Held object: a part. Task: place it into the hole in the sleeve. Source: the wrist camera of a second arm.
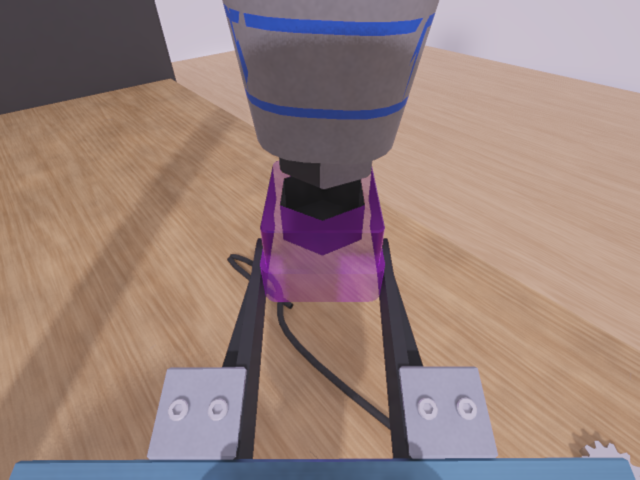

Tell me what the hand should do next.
Turn the part 3° counterclockwise, as seen from its tail end. Shift the part 0.9 mm left and 1.7 mm to the far side. Then push it straight in.
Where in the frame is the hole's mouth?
[322, 191]
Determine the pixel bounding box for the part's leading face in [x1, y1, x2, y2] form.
[283, 140, 367, 187]
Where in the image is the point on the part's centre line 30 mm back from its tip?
[331, 18]
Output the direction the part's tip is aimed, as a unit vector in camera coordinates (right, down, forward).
[-0.03, 0.73, 0.69]
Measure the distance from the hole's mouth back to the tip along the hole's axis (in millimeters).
9.7 mm
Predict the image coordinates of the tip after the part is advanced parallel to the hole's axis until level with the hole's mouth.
[325, 194]
